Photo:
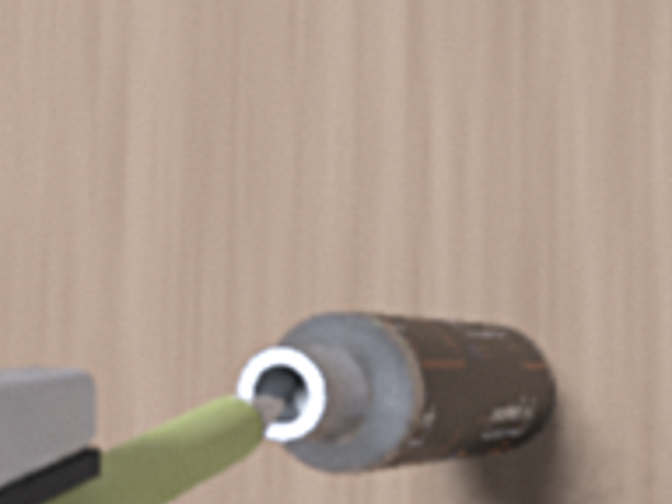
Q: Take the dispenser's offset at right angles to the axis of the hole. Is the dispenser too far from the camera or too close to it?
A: Too close to the camera, by 13 mm.

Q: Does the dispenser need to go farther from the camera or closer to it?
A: Farther from the camera, by 13 mm.

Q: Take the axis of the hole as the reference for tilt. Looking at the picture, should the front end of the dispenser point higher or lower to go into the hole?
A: lower

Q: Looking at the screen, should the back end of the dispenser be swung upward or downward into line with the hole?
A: upward

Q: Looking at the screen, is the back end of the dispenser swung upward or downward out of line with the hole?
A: downward

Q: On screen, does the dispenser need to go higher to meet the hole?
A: Yes

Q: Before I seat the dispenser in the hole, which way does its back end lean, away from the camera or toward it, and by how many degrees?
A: Toward the camera, by 4 degrees.
